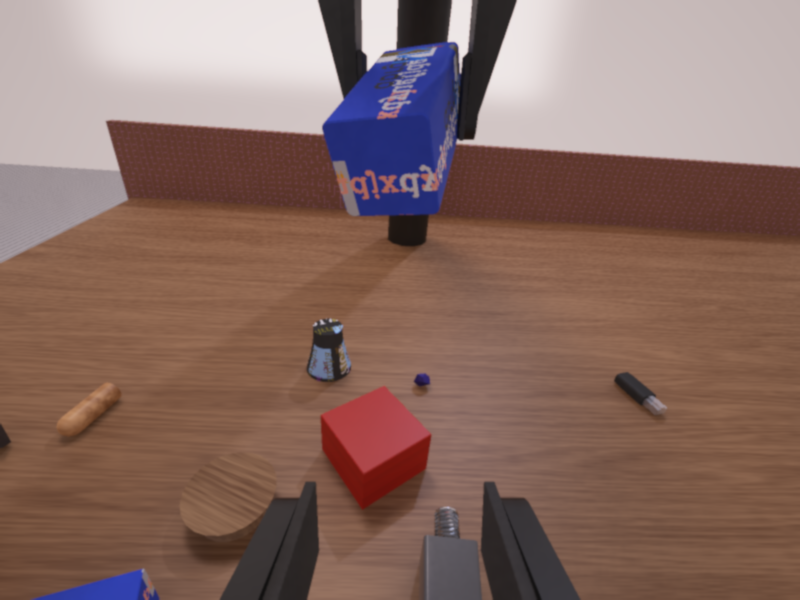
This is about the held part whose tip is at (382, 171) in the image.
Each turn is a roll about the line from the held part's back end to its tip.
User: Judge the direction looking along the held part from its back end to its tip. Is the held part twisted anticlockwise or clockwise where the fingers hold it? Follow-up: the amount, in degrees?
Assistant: 10 degrees clockwise
